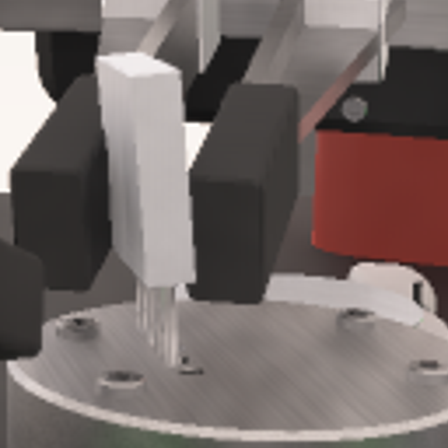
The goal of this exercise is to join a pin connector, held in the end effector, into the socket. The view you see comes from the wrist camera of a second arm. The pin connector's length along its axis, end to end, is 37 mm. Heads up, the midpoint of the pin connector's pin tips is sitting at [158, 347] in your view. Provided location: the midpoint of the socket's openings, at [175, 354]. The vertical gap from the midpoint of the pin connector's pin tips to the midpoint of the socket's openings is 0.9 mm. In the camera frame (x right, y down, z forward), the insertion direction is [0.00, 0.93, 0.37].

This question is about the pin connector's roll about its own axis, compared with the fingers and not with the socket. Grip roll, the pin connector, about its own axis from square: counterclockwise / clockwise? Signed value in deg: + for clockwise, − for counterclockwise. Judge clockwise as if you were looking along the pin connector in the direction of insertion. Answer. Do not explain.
-25
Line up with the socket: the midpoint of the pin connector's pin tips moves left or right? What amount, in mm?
right, 2.1 mm
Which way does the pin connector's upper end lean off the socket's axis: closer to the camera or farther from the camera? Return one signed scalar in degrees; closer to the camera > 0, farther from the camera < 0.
2
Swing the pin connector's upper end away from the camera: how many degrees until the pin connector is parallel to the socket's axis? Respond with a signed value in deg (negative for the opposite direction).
2
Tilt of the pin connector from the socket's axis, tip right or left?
right
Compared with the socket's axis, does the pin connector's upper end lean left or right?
left
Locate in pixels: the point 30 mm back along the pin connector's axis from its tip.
[141, 119]
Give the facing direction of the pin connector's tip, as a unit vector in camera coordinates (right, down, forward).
[0.10, 0.92, 0.39]
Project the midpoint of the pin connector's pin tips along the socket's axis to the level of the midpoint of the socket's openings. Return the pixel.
[158, 354]
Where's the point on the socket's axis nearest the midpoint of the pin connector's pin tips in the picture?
[175, 348]
